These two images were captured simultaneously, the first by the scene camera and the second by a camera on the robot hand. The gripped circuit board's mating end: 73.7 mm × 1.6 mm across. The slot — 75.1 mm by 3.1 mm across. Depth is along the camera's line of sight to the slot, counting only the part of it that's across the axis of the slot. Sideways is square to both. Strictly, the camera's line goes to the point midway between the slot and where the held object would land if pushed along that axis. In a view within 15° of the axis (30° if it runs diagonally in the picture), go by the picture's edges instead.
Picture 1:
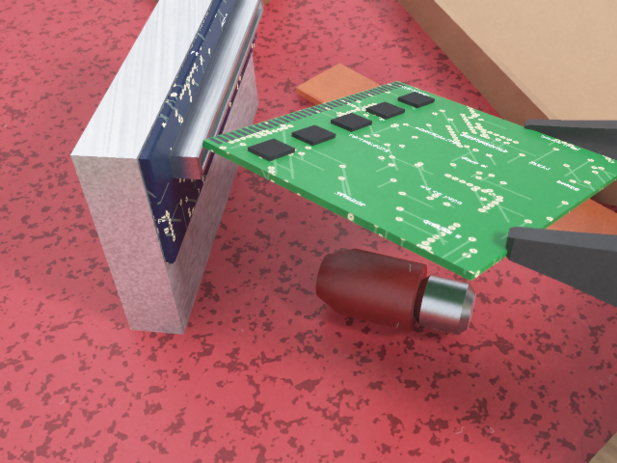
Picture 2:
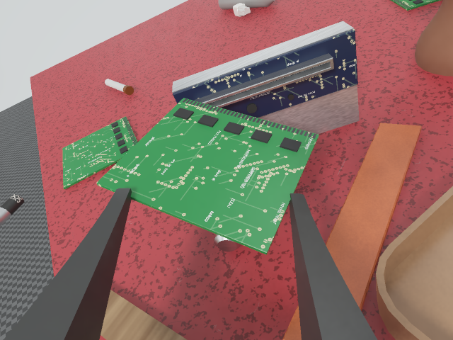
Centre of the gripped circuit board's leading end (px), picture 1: (311, 109)
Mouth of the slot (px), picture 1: (236, 73)
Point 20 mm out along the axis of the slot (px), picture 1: (309, 76)
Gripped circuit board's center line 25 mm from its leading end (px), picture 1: (392, 142)
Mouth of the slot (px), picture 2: (263, 87)
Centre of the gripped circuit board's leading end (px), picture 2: (246, 116)
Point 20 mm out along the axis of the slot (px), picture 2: (271, 104)
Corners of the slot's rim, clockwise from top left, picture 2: (199, 107), (329, 62), (330, 67), (201, 111)
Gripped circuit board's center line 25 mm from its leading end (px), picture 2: (224, 145)
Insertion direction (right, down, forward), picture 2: [-0.11, -0.62, 0.78]
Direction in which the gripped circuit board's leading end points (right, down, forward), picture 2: [0.44, -0.65, 0.63]
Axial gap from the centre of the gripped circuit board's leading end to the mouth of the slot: 0.0225 m
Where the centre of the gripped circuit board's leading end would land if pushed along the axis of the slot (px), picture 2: (240, 96)
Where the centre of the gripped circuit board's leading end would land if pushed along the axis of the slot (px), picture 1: (224, 105)

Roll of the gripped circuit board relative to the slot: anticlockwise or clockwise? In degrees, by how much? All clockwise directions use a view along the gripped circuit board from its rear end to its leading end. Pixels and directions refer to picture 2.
18 degrees clockwise

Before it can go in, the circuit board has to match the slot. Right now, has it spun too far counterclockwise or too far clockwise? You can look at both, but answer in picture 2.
clockwise

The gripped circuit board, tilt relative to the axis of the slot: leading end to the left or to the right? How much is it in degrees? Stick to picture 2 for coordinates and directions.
32 degrees right

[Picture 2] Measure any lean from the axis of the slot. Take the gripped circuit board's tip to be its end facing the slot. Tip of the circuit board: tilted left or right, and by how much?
Right by 32°

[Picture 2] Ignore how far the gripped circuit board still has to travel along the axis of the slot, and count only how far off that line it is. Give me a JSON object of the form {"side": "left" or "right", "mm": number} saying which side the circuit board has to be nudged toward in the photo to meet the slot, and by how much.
{"side": "right", "mm": 13.8}

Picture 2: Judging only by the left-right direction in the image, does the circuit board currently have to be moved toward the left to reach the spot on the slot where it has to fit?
No
